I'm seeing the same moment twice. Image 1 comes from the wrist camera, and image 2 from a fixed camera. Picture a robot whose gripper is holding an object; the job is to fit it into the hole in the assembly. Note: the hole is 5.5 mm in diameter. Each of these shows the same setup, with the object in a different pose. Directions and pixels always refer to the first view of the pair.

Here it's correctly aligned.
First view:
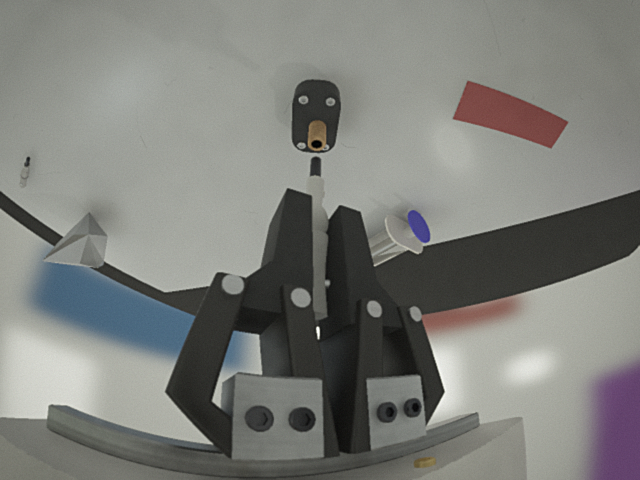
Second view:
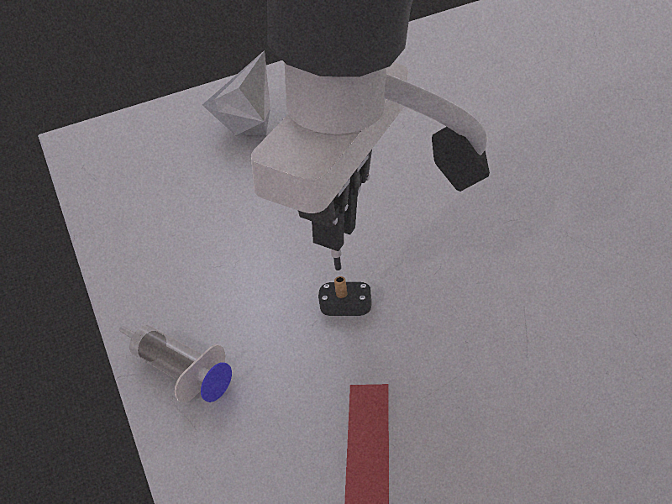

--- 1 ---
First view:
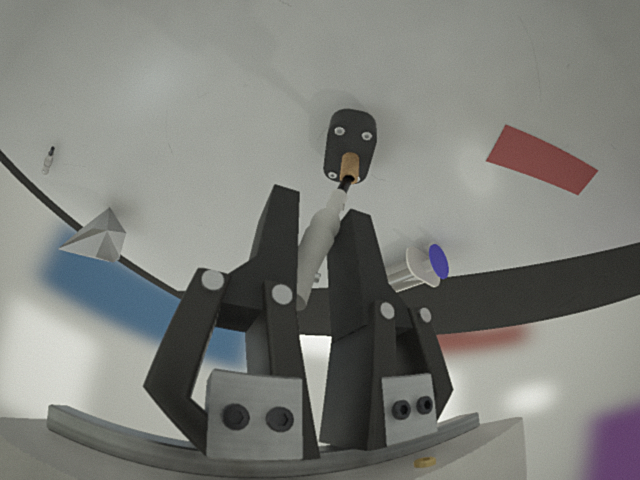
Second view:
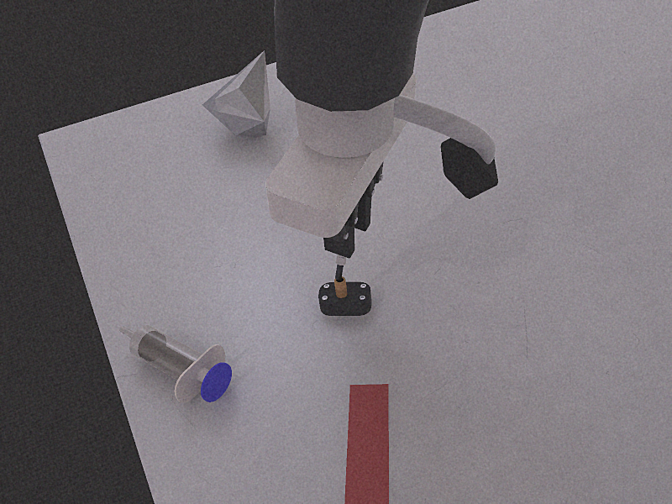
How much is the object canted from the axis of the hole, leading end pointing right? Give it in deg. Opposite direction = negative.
10
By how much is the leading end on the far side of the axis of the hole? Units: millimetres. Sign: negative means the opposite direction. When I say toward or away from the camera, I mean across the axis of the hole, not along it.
1.1
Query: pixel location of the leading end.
(346, 181)
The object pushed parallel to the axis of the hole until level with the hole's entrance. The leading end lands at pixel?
(346, 180)
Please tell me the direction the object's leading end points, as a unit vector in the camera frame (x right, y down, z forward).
[0.33, -0.65, 0.69]

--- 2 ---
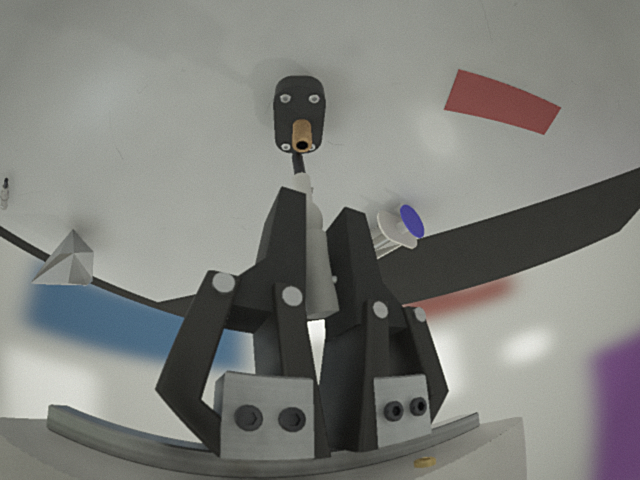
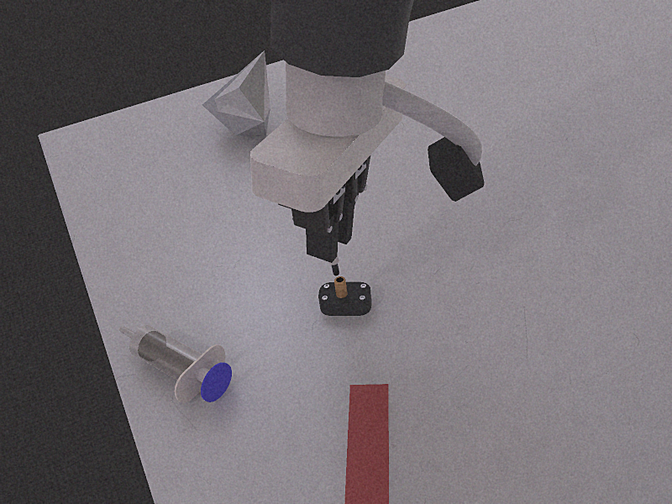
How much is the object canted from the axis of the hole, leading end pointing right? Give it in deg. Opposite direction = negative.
-6
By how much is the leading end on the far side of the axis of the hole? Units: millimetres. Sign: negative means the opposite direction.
2.2
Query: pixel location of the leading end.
(297, 156)
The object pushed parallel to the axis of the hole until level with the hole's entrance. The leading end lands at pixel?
(296, 149)
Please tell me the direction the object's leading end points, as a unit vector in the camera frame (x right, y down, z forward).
[-0.16, -0.87, 0.46]

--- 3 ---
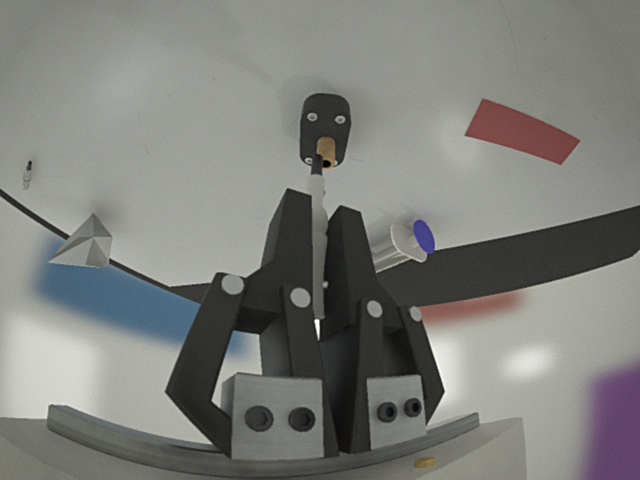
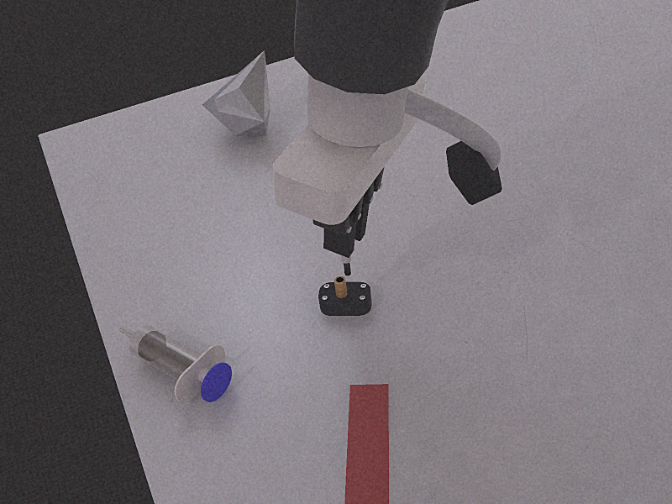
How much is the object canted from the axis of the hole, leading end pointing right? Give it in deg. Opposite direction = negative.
0
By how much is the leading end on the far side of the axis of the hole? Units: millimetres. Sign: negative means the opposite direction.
-6.1
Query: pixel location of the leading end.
(317, 157)
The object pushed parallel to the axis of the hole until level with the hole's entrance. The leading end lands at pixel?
(317, 153)
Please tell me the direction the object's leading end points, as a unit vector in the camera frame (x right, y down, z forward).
[0.05, -0.88, 0.48]
